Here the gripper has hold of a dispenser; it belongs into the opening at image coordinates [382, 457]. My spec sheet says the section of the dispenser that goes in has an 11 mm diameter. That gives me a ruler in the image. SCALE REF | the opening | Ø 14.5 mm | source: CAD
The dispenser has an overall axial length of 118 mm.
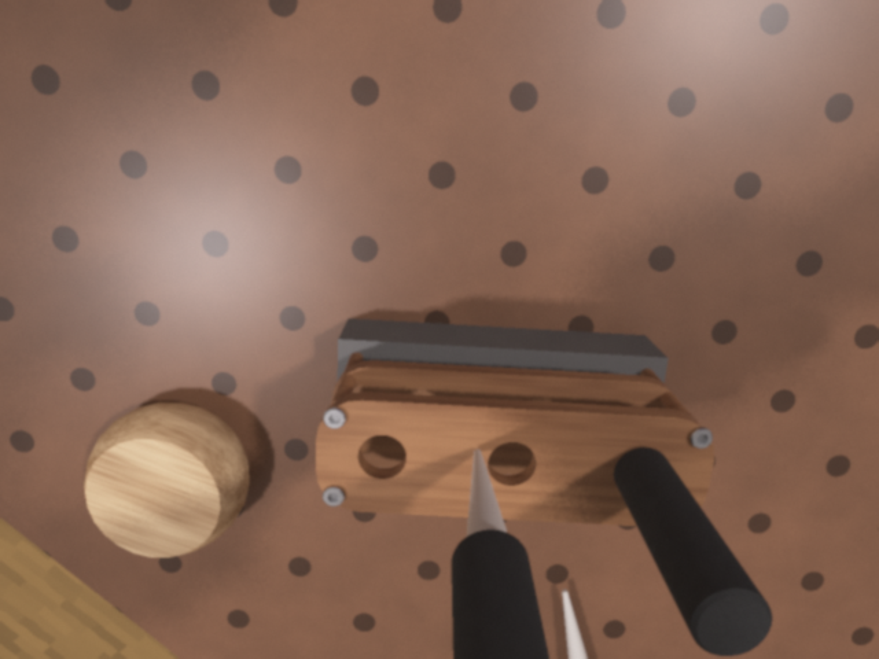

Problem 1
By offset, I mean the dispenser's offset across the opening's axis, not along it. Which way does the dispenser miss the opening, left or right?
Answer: right

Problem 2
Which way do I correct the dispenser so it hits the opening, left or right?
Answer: left

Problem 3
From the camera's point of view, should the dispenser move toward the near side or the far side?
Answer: Toward the far side.
